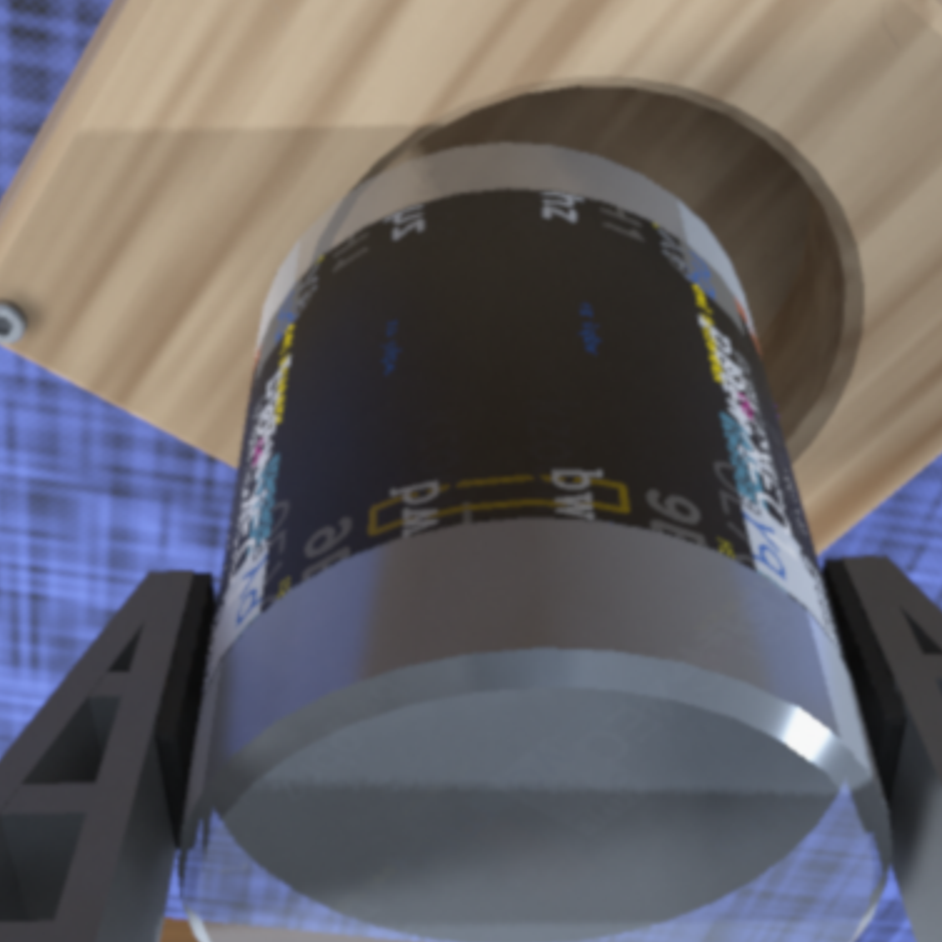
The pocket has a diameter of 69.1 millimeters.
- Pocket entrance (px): [579, 349]
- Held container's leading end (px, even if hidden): [503, 364]
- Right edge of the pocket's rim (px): [847, 321]
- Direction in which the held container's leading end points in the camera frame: [-0.01, -0.70, 0.71]
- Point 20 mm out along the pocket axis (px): [591, 444]
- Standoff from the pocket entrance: 0.003 m
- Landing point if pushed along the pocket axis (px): [502, 351]
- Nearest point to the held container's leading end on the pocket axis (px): [581, 361]
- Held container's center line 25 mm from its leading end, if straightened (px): [510, 488]

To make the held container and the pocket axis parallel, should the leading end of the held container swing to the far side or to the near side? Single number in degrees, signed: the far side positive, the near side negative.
0
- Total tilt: 0 degrees
